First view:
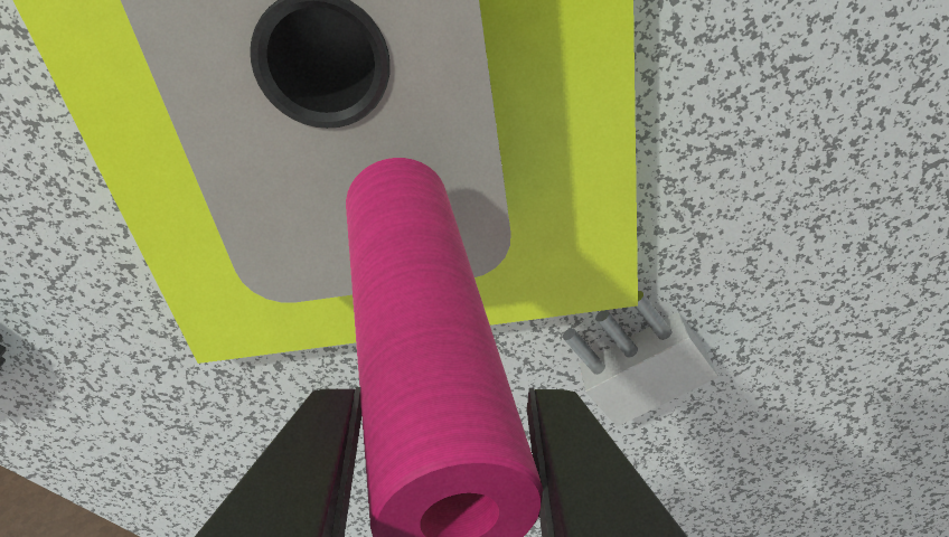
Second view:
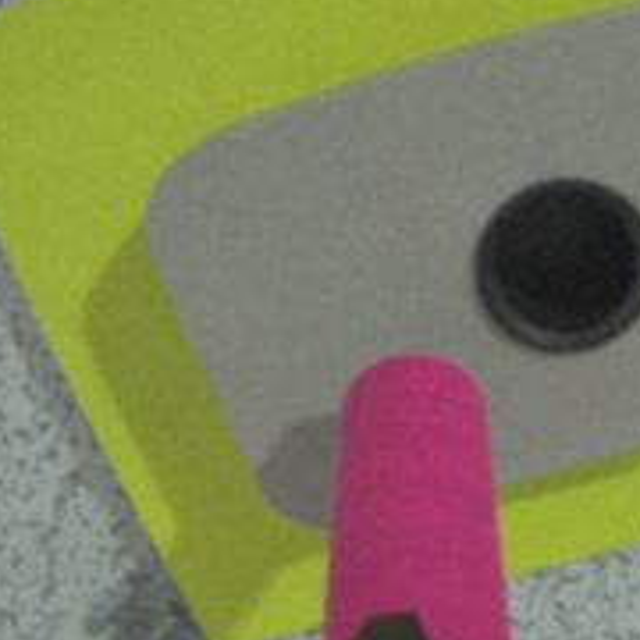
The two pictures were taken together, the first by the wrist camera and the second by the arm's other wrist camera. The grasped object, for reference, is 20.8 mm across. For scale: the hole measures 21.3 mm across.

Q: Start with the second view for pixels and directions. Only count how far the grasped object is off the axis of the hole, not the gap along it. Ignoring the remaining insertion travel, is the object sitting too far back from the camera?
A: Yes.
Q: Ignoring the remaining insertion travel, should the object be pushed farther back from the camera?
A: No.
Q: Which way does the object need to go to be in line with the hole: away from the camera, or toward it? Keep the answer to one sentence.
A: It needs to go toward the camera.
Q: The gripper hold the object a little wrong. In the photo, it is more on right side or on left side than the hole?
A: Left side
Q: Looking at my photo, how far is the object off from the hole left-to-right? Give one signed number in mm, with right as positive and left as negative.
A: -25 mm
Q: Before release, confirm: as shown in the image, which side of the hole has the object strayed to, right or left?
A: Left
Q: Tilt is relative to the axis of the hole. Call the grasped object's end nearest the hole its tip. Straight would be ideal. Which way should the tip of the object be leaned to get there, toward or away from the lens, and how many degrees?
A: Away from the lens, 9°
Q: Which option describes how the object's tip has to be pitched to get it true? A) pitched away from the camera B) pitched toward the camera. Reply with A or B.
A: A
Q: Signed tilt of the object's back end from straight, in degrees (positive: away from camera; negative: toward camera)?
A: +9°
